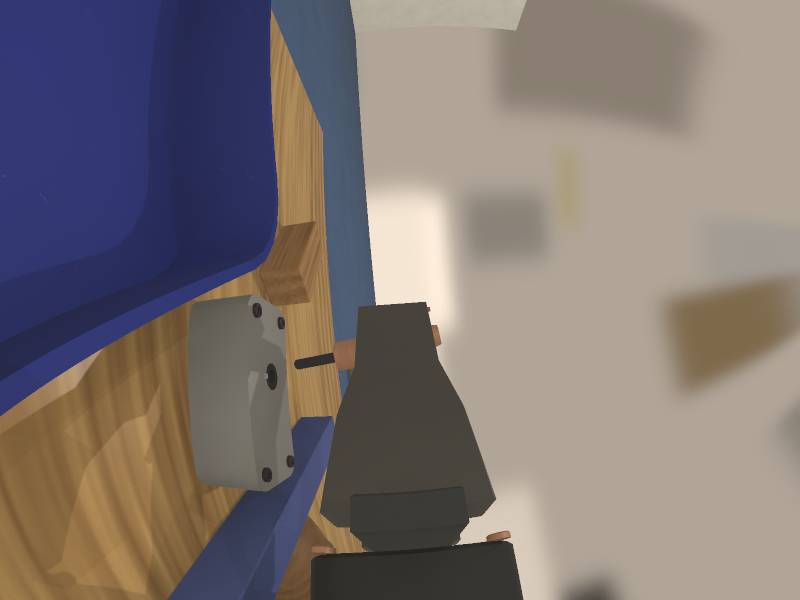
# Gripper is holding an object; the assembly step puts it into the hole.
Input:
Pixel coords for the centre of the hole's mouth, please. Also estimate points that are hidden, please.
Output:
[271, 376]
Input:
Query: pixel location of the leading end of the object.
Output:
[295, 364]
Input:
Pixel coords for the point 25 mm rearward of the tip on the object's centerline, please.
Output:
[355, 353]
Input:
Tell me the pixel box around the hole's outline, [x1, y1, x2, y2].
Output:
[269, 370, 274, 383]
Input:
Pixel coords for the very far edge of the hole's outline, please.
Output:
[274, 376]
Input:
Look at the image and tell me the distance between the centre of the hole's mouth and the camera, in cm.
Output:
11.1 cm
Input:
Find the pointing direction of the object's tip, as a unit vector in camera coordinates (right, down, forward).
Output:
[-0.97, 0.22, 0.05]
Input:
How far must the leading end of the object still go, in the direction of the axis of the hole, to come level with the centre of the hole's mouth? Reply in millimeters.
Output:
2.1 mm
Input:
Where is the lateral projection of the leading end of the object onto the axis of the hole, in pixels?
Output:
[277, 376]
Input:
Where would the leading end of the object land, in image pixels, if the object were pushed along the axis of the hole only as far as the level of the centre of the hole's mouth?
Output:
[290, 365]
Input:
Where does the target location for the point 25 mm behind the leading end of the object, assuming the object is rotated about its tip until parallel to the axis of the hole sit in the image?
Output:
[357, 360]
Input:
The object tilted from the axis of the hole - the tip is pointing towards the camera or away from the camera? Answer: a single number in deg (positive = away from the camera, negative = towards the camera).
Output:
4
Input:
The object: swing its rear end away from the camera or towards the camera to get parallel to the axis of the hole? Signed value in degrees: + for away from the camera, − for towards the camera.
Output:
4
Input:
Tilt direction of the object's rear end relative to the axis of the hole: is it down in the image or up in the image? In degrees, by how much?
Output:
6 degrees up
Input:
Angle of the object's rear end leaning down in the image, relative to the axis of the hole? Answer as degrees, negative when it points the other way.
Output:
-6
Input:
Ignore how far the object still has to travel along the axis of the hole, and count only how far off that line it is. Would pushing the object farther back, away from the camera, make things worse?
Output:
Yes
